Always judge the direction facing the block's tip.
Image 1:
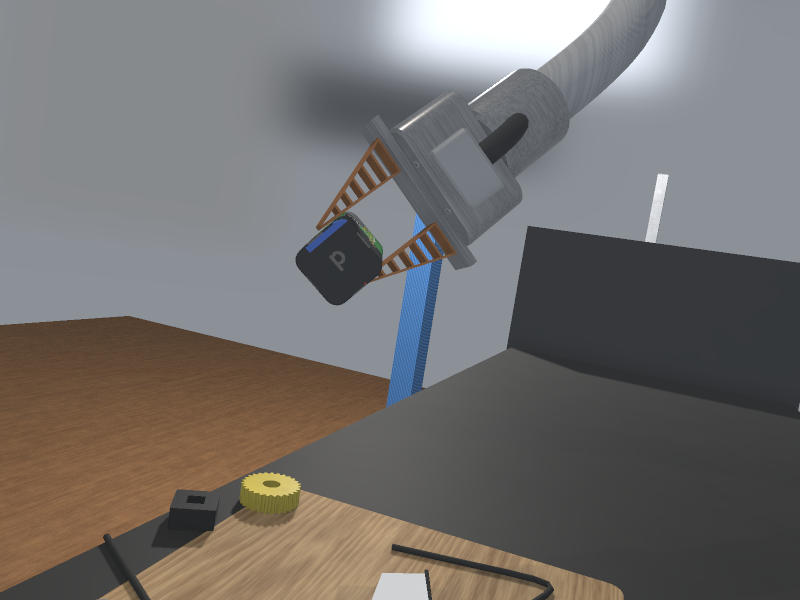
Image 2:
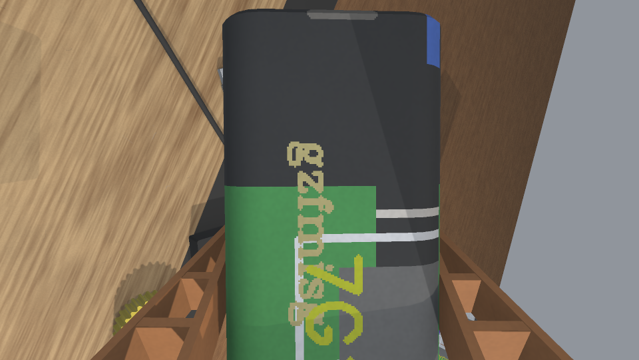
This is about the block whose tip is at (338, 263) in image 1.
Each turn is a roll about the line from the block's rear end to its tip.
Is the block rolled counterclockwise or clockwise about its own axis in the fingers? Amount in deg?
Counterclockwise, 5°

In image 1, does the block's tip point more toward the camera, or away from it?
Toward
